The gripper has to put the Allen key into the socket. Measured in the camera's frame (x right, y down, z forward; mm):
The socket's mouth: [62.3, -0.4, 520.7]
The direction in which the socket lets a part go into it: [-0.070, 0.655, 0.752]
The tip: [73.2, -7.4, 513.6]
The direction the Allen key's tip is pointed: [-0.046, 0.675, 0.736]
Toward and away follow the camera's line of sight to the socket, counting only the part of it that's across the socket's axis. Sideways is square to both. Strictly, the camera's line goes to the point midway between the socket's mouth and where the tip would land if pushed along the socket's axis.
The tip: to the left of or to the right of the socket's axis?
right
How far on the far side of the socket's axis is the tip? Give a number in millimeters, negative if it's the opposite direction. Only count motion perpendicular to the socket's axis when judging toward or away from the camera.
3.3
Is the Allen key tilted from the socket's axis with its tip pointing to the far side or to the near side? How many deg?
1° to the near side
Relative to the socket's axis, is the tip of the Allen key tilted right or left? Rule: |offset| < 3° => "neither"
neither
